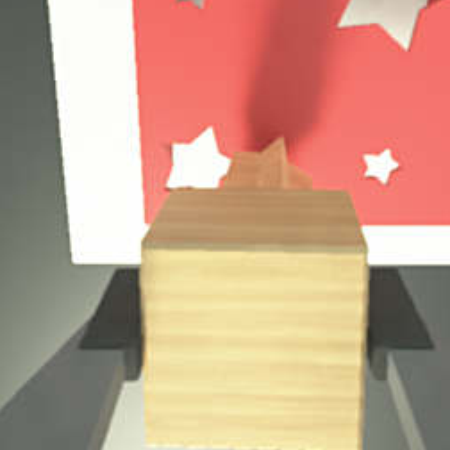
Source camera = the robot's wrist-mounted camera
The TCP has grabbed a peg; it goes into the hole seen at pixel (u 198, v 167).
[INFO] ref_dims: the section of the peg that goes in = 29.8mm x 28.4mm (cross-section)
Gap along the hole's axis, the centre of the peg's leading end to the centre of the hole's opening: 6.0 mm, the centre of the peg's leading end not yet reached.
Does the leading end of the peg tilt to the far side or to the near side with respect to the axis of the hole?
far side
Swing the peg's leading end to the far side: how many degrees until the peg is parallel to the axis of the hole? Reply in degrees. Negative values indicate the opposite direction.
-6
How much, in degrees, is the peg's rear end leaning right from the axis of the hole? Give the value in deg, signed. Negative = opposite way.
-3
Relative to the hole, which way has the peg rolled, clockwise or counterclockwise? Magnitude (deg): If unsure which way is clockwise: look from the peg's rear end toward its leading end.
0 degrees
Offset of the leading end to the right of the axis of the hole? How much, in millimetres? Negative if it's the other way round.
+26.1
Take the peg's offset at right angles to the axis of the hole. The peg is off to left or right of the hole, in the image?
Right
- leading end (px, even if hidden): (268, 174)
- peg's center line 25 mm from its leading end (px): (266, 197)
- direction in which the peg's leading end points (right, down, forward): [0.05, -0.16, 0.99]
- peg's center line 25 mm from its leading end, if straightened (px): (269, 205)
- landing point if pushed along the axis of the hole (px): (268, 168)
